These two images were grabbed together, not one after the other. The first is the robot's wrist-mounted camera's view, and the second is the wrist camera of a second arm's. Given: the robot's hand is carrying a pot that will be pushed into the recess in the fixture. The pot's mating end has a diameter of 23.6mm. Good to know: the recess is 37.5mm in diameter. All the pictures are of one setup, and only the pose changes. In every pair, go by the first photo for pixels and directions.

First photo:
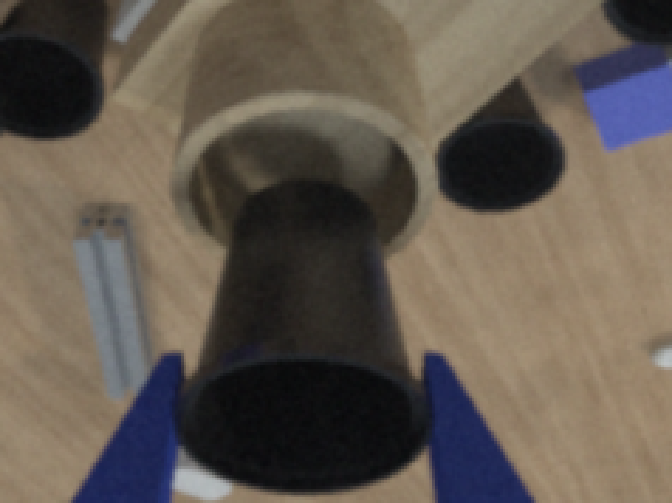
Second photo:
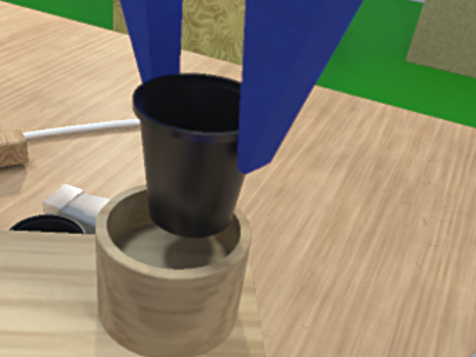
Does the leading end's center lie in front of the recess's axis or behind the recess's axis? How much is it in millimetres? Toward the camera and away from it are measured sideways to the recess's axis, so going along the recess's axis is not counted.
5.7 mm behind
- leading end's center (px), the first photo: (304, 229)
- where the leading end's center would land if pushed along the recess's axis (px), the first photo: (304, 220)

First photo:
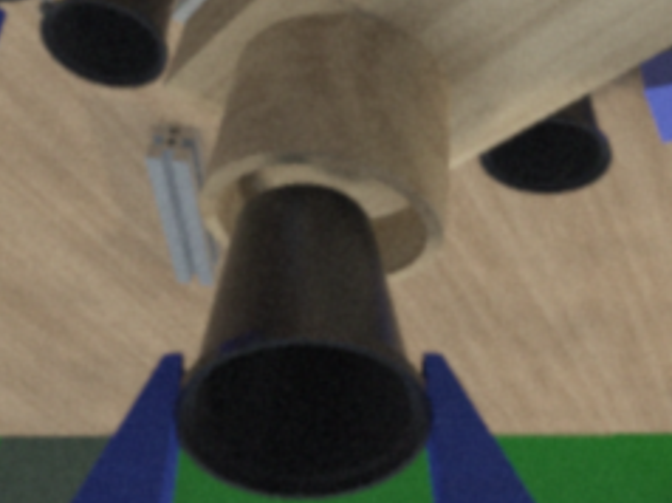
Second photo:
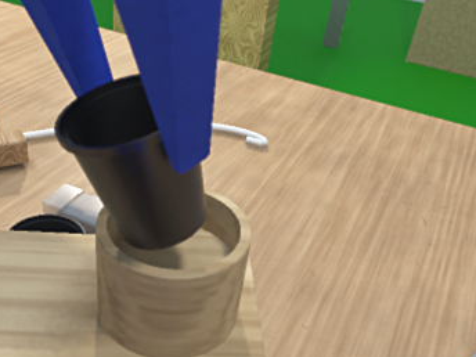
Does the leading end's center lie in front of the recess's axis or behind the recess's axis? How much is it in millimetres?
5.4 mm in front
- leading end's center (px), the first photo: (302, 236)
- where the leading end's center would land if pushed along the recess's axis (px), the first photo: (307, 208)

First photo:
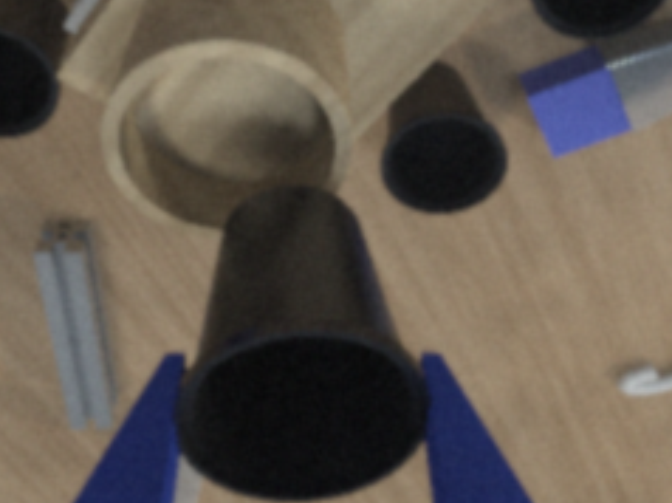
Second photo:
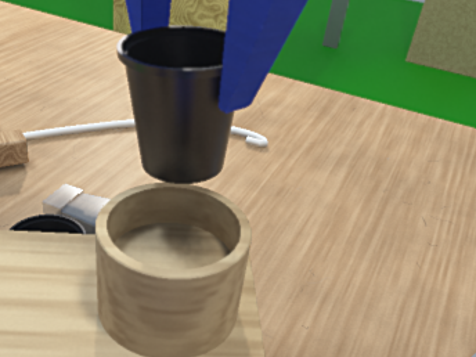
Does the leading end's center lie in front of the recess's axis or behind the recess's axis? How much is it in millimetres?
9.6 mm behind
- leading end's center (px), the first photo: (291, 240)
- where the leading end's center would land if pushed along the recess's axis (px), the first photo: (292, 195)

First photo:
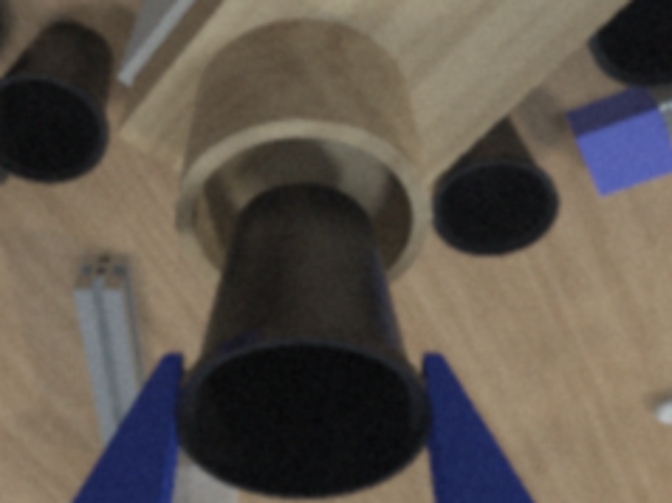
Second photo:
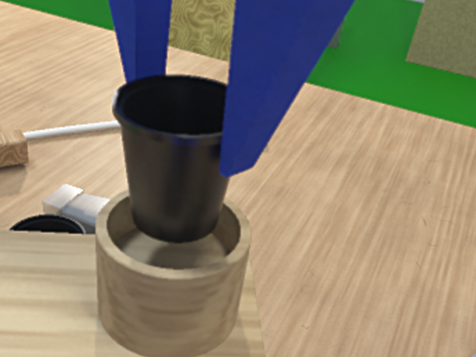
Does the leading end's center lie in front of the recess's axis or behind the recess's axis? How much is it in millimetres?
0.0 mm
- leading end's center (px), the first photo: (302, 236)
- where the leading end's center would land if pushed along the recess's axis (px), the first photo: (302, 223)

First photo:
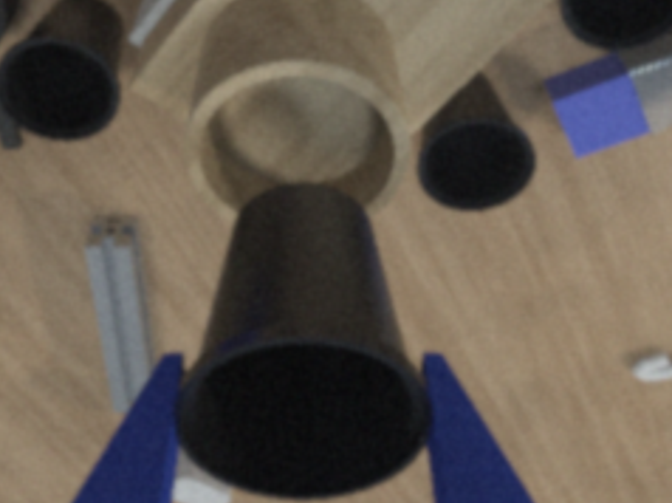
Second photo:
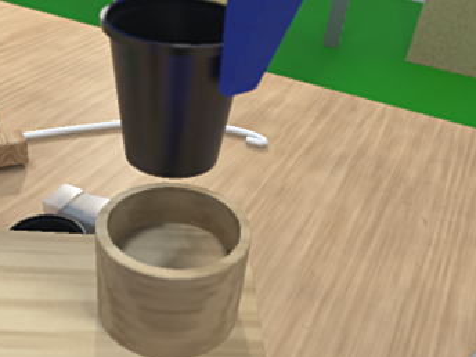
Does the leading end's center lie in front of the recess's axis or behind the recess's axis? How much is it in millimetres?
1.9 mm in front
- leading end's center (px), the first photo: (302, 237)
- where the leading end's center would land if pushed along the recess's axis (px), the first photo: (302, 149)

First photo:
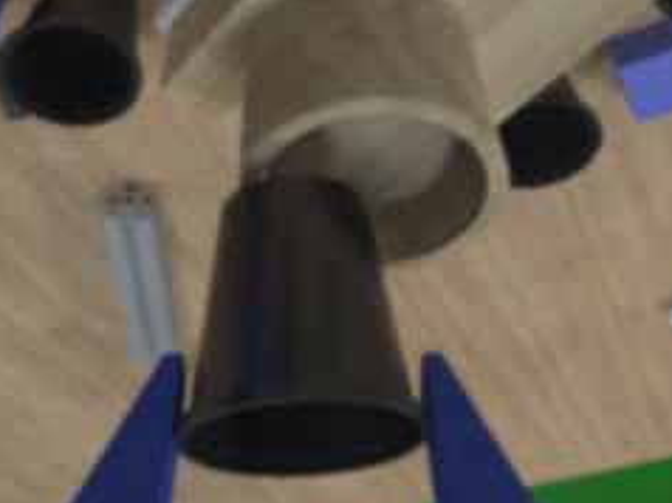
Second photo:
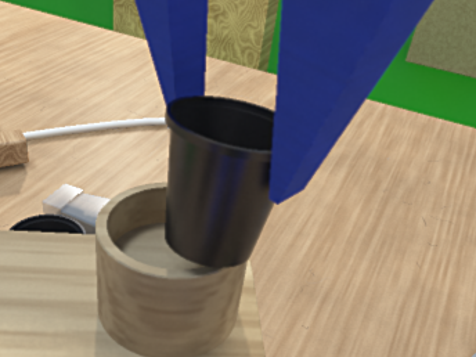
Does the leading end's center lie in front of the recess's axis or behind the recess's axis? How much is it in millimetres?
0.7 mm behind
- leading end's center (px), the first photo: (293, 214)
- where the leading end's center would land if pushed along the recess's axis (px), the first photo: (293, 203)
